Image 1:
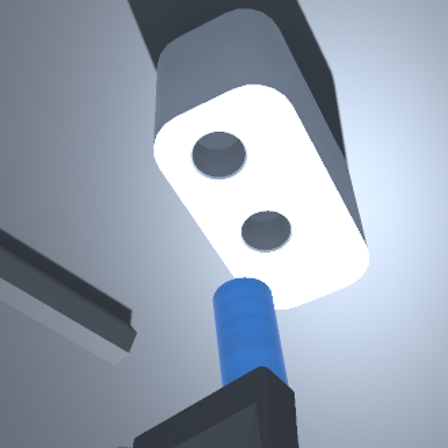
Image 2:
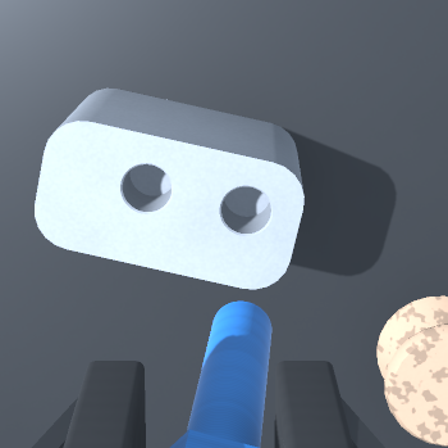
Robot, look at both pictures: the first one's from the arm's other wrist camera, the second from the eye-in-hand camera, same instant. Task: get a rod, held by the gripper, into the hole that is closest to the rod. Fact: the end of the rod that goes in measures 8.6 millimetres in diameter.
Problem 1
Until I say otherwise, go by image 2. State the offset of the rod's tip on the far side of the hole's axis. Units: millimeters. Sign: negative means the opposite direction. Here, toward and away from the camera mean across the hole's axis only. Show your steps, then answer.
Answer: Image 2: tip at (242, 328), hole at (246, 211)
Image 1: tip at (242, 299), hole at (218, 155)
Let g be the gap along the axis, d the offset away from image 2's camera, and s the offset to the right in image 2
s ≈ 0.2 mm
In image 2 it looks 16.8 mm out along the axis: 0.35 g + 0.94 d = 16.8
In image 1 it looks 20.4 mm out along the axis: 0.54 g - 0.49 d - 0.68 s = 20.4
Solving: g = 40.5 mm, d = 2.8 mm
Answer: +2.8

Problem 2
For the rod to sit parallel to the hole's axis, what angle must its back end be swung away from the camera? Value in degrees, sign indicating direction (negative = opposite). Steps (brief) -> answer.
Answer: Tip at (242, 328)
20 mm back along its center line: (228, 410)
If it were straight, that would be at (238, 409)
The difference has a component of 2.5 px away from the camera
At about 7.38 px/mm, that's 2.5 / 7.38 = 0.3 mm
Its back end leans asin(0.3 / 20) = 1° that way, so its tip points toward the camera
Answer: -1

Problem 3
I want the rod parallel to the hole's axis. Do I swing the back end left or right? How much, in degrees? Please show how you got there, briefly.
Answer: Tip at (242, 328)
20 mm back along its center line: (228, 410)
If it were straight, that would be at (238, 409)
The difference has a component of 10.5 px left
At about 8.22 px/mm, that's 10.5 / 8.22 = 1.3 mm
Its back end leans asin(1.3 / 20) = 4° that way, so its tip points right
Answer: right, 4°

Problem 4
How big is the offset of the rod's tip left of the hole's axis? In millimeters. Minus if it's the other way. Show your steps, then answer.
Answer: Tip at (242, 328), hole at (246, 211)
Gap along the axis ≈ 40.5 mm
Pushed straight in, it lands at (246, 225)
Its miss has a component of 0.9 px right
Scale that way ≈ 5.19 px/mm
Offset = 0.9 / 5.19 = 0.2 mm
Answer: -0.2

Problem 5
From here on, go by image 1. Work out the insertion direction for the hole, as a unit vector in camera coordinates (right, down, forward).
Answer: [-0.04, -0.68, 0.73]

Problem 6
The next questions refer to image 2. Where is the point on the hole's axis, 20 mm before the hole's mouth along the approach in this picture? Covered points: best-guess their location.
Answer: (244, 252)

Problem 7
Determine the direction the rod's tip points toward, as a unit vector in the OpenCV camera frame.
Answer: [0.11, -0.22, 0.97]

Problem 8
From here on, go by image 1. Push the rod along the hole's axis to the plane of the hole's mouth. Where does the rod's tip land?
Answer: (231, 146)
